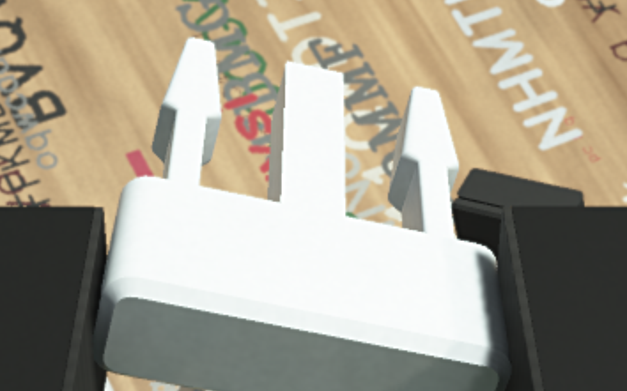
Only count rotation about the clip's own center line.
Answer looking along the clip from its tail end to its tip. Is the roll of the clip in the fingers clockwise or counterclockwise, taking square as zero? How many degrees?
Clockwise, 13.6°
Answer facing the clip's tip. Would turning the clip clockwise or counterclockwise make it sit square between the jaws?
Clockwise
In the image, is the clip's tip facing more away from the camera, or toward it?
Away
